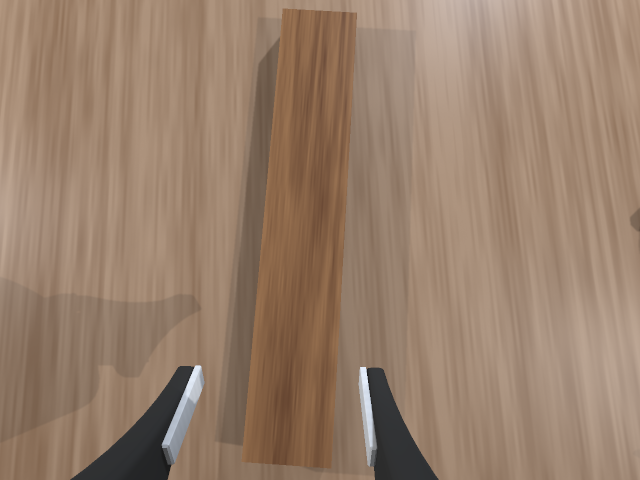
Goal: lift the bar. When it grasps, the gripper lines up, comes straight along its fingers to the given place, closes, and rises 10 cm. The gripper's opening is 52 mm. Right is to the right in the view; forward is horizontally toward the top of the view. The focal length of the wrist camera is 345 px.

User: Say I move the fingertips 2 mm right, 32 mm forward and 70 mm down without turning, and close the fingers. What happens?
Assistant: It's held firmly, and lifts cleanly.

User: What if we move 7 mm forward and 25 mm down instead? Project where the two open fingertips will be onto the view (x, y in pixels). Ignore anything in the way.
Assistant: (224, 339) and (352, 340)

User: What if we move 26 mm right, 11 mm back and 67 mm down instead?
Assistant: (295, 364) and (394, 365)

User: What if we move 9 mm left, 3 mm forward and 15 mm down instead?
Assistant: (194, 355) and (331, 356)
